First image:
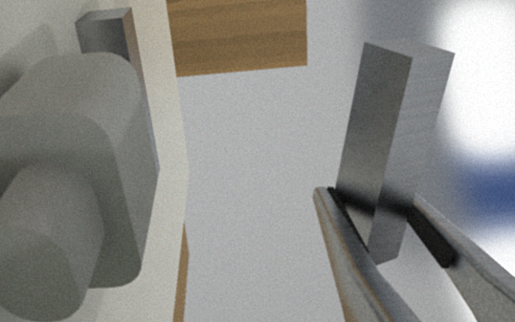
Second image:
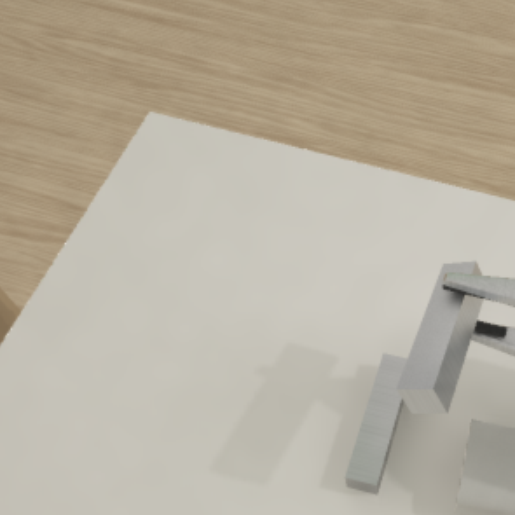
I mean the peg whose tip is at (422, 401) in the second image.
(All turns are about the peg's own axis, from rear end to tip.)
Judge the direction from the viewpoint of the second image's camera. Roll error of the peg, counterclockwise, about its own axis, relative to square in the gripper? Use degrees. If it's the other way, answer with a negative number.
24
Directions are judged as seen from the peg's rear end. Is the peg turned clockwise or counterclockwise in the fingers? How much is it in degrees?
clockwise, 24°
